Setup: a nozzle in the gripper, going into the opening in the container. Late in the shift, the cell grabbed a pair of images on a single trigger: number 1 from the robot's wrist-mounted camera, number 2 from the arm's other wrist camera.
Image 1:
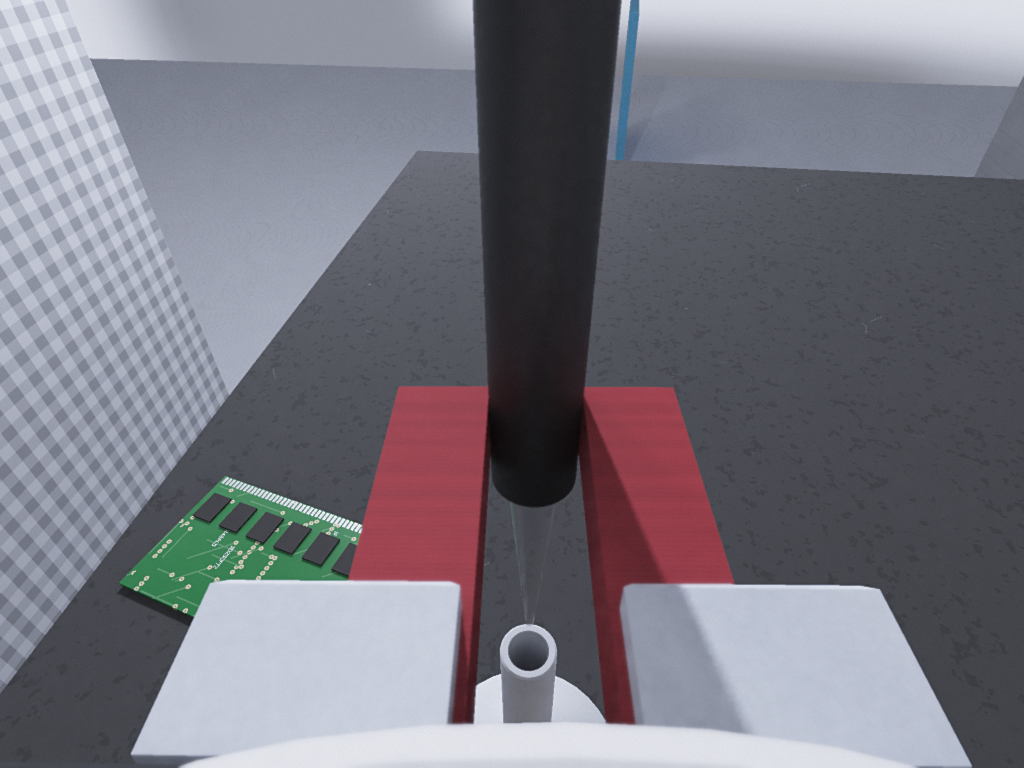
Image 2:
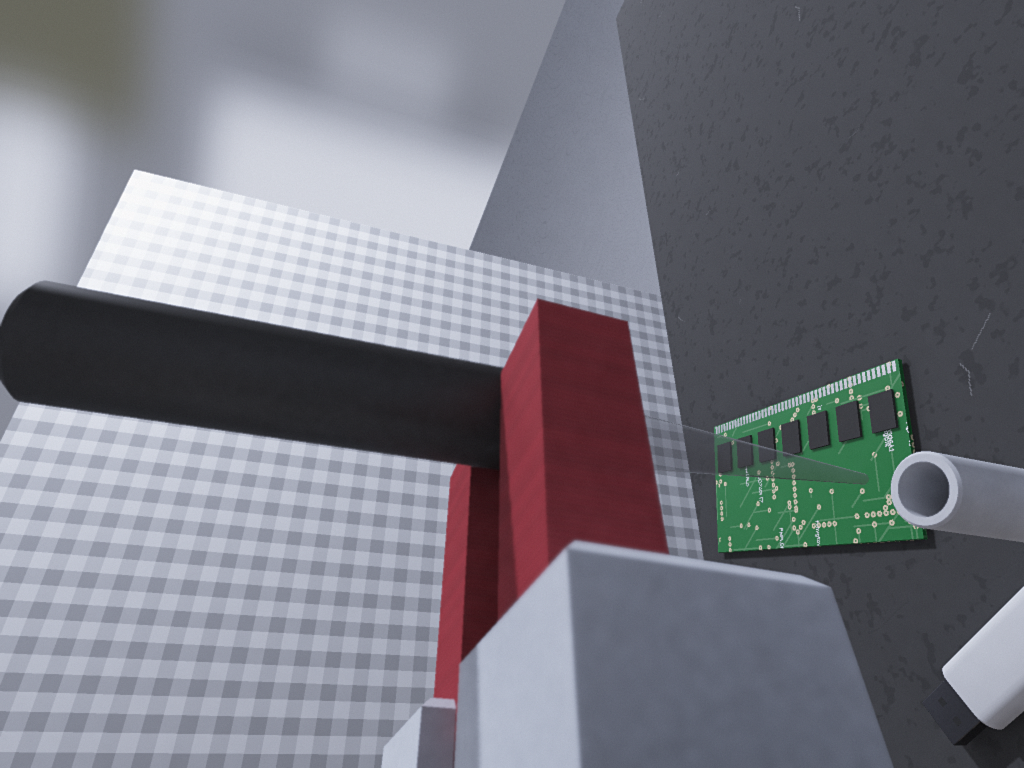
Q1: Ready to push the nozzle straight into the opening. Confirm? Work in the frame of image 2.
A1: Yes. It's lined up and straight, so push it straight in.
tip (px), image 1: [529, 622]
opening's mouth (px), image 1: [528, 650]
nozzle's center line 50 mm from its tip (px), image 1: [534, 440]
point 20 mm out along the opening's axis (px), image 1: [529, 598]
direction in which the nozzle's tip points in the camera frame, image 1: [0.01, 0.76, 0.65]
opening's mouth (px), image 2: [922, 489]
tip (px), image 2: [864, 479]
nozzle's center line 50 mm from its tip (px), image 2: [549, 426]
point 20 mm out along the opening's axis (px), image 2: [816, 471]
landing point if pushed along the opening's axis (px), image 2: [923, 488]
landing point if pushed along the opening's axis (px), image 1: [529, 650]
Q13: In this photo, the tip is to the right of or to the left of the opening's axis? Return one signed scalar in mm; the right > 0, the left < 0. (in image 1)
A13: 0.1
